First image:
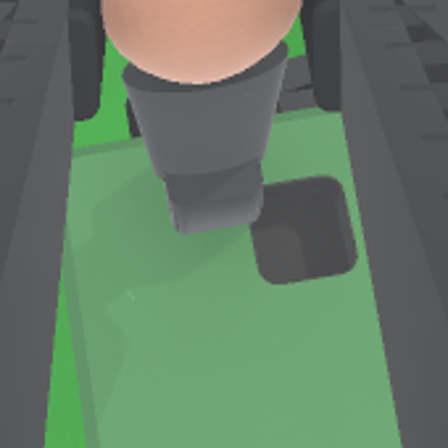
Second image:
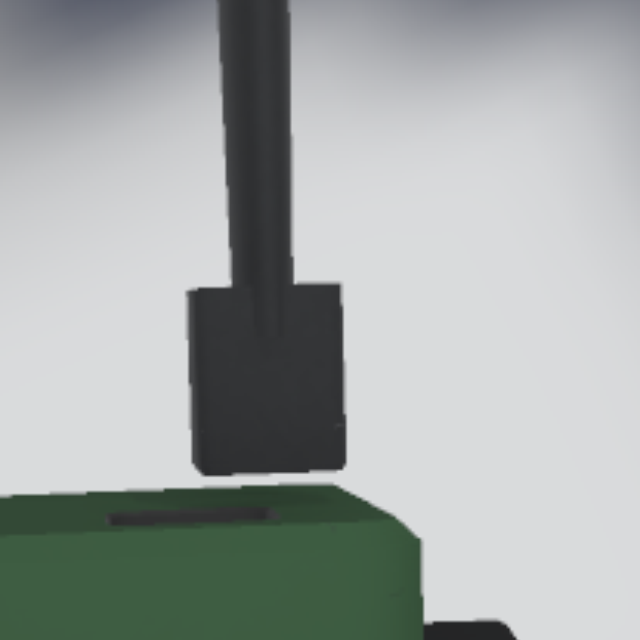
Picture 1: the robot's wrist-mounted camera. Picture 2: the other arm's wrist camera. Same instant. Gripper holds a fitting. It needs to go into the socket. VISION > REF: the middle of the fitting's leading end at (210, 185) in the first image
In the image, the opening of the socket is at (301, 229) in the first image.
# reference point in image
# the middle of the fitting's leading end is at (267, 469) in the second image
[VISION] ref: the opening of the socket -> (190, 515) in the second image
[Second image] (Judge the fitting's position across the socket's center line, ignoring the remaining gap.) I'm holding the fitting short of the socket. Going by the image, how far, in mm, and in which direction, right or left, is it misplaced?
4.5 mm, right
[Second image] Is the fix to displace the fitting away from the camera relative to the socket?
No
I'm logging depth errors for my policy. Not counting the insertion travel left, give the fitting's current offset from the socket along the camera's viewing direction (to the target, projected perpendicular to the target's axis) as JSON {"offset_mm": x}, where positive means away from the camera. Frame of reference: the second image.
{"offset_mm": 8.2}
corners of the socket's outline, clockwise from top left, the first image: (244, 190), (338, 174), (358, 268), (263, 285)
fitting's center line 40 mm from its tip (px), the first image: (204, 46)
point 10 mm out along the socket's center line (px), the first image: (304, 202)
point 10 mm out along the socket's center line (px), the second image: (184, 338)
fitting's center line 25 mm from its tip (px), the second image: (254, 47)
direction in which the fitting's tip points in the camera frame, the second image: [0.04, 1.00, 0.09]
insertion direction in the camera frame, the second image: [0.04, 1.00, 0.09]
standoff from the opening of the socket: 2.0 mm
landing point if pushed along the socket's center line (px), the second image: (268, 501)
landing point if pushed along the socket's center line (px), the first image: (210, 190)
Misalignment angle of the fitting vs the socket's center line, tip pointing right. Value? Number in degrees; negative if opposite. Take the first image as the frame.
0
